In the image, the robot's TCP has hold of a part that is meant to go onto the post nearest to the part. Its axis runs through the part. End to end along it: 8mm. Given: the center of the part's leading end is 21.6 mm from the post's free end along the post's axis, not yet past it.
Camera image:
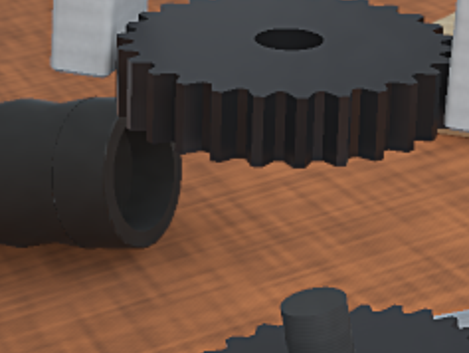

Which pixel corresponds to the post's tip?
[313, 301]
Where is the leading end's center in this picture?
[286, 103]
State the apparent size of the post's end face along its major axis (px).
67 px
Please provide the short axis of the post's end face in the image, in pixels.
27 px
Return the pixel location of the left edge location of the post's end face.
[280, 307]
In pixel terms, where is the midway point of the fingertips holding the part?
[288, 84]
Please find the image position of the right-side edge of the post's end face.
[346, 295]
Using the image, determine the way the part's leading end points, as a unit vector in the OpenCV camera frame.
[-0.06, 0.96, 0.26]
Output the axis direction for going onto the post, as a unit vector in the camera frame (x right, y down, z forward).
[0.13, 0.97, 0.22]
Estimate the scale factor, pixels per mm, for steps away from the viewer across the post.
3.5
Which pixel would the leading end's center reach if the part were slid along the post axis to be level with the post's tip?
[313, 274]
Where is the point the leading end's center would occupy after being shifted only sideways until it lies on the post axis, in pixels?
[285, 125]
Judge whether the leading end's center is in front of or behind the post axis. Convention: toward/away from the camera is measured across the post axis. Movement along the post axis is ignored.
Behind
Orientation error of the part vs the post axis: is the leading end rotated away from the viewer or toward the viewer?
Away
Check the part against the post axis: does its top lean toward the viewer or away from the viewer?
Toward
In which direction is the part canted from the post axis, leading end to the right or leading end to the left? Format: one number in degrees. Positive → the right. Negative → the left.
-10
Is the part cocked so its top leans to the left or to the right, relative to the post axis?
Right
